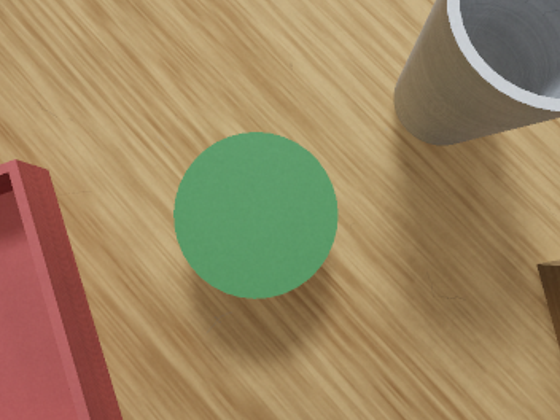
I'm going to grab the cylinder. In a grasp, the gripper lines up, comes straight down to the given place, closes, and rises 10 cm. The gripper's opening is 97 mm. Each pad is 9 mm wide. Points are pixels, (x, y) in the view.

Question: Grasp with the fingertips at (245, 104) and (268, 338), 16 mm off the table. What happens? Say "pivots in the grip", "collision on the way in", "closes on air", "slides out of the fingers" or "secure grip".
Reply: secure grip
